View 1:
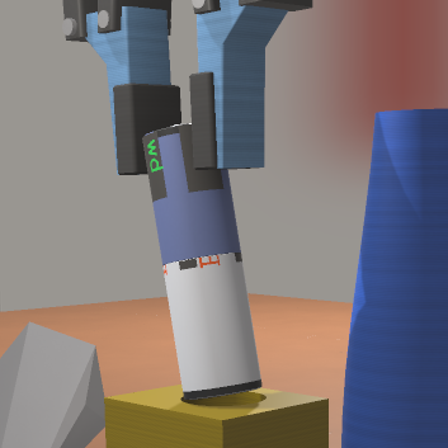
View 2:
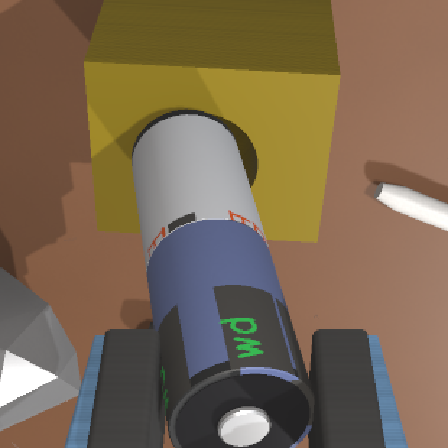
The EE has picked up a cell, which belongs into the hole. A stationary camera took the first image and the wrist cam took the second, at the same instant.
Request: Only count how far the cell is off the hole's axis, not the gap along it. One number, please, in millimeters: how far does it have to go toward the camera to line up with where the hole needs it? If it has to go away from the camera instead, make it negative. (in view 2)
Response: -2.5 mm
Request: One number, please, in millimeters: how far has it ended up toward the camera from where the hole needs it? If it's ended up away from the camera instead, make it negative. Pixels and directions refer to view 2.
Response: +2.5 mm
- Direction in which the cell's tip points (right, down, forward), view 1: [0.16, 0.99, 0.03]
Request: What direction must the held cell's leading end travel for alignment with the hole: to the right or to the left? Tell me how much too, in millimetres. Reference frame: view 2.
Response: Right, 3.2 mm
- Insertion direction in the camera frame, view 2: [0.03, -0.69, 0.72]
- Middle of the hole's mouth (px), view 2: [200, 164]
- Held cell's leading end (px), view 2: [184, 157]
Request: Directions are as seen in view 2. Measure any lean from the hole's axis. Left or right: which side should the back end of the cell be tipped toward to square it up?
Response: Left
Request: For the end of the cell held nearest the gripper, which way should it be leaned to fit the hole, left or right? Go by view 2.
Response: left
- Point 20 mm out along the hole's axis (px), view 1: [221, 324]
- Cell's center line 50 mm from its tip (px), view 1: [193, 206]
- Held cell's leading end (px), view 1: [223, 393]
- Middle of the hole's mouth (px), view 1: [223, 398]
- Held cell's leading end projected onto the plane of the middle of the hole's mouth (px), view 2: [185, 152]
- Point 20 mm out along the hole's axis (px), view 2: [194, 224]
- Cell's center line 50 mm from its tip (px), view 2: [222, 326]
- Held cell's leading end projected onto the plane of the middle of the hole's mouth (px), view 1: [223, 400]
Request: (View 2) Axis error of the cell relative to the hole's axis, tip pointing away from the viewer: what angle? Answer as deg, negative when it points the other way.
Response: +1.9
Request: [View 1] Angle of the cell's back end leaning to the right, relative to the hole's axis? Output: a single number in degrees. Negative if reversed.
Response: -7.9
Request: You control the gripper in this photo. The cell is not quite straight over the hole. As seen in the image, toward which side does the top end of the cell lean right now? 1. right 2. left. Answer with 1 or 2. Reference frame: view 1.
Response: 2
